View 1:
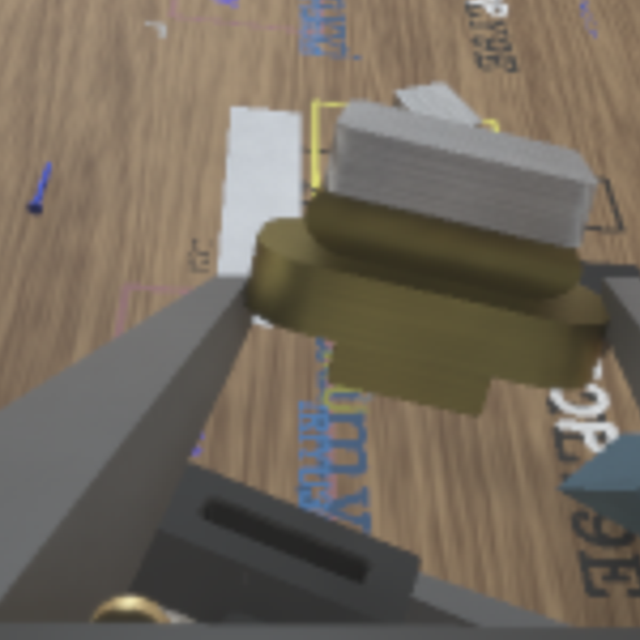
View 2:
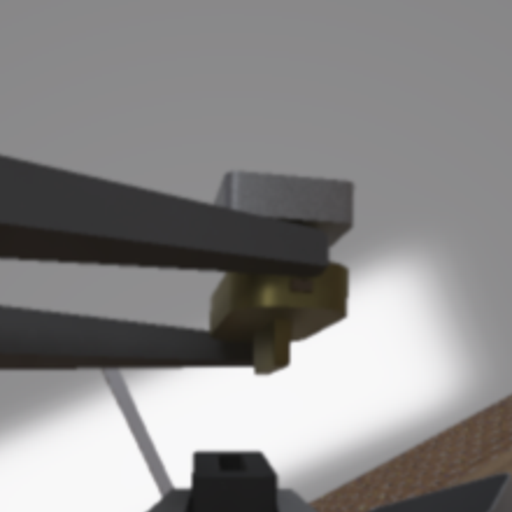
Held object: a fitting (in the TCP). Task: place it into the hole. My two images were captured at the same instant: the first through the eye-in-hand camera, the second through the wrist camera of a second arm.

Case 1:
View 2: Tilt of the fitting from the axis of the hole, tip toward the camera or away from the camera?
toward

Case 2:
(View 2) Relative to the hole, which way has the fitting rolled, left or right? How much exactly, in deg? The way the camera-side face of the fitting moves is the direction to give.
right, 6 deg

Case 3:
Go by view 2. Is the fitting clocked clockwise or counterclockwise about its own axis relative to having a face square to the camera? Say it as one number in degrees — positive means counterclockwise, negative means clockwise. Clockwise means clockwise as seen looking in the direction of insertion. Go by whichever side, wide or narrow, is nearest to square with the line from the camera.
13

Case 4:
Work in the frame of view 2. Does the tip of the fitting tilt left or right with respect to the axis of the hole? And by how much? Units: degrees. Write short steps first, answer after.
Tip at (270, 371)
30 mm back along its center line: (273, 251)
If it were straight, that would be at (273, 248)
The difference has a component of 1.0 px right
At about 3.99 px/mm, that's 1.0 / 3.99 = 0.3 mm
Its rear end leans asin(0.3 / 30) = 1° that way, so its tip points left
So: left, 1 deg

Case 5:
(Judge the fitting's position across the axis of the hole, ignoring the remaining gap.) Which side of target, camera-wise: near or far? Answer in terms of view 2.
Near.

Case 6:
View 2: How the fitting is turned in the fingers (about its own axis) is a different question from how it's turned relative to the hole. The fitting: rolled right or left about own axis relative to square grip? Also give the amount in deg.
left, 1 deg
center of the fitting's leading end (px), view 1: (404, 395)
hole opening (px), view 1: (286, 539)
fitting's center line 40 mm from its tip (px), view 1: (464, 148)
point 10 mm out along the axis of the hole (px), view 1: (307, 484)
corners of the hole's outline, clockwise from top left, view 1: (212, 496), (371, 562), (363, 583), (199, 515)
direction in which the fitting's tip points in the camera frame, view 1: [-0.23, 0.94, 0.24]
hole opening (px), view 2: (230, 462)
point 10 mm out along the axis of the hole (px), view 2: (231, 426)
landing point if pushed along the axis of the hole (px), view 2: (269, 467)
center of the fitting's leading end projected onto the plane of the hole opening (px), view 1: (350, 530)
